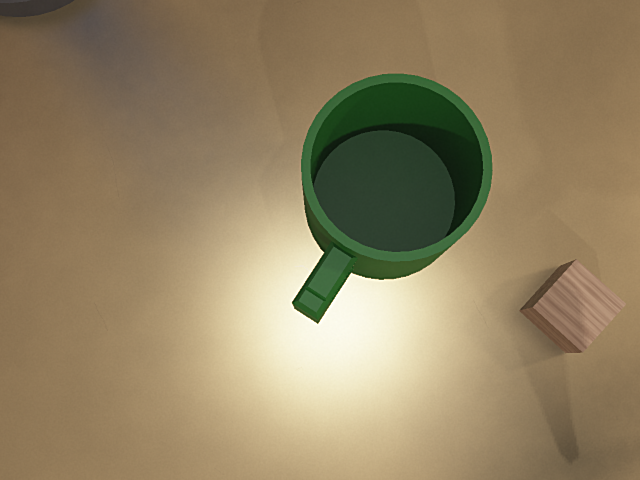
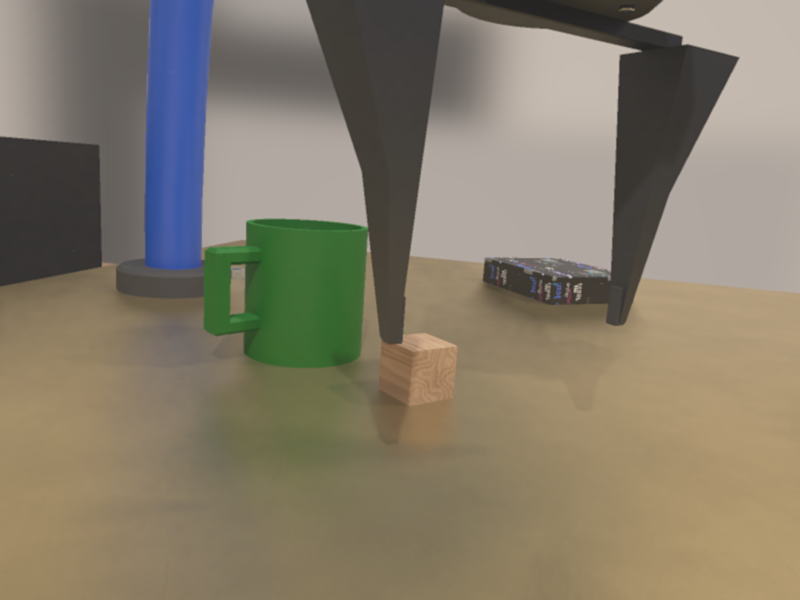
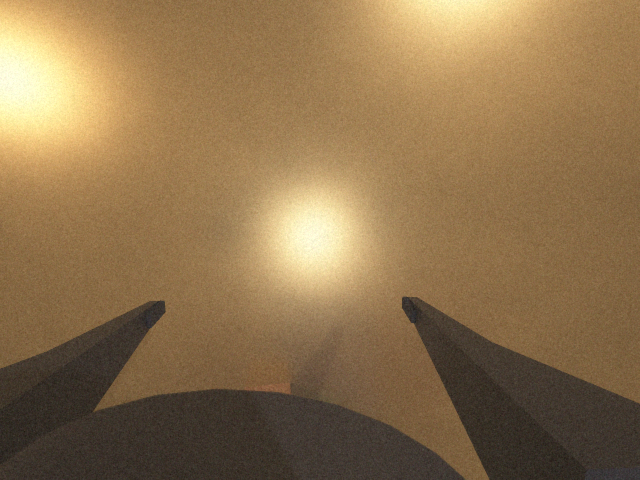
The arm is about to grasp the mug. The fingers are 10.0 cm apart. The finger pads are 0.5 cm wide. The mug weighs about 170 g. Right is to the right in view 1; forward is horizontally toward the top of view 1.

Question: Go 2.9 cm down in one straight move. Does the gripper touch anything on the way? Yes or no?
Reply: No
